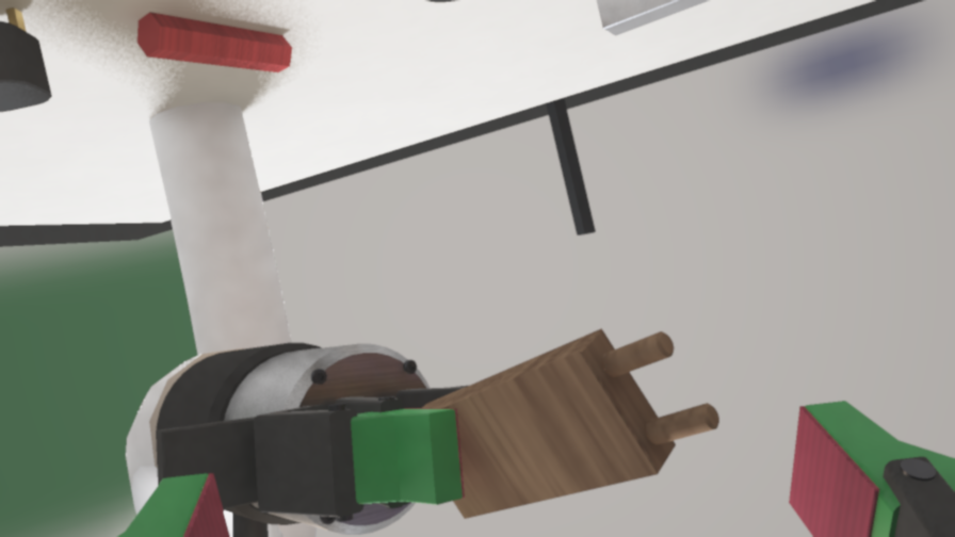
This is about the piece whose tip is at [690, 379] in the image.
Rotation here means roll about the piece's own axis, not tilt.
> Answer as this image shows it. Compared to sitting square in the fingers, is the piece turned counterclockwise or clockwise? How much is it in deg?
counterclockwise, 26 deg

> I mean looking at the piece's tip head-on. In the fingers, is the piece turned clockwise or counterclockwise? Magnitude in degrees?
counterclockwise, 26 deg
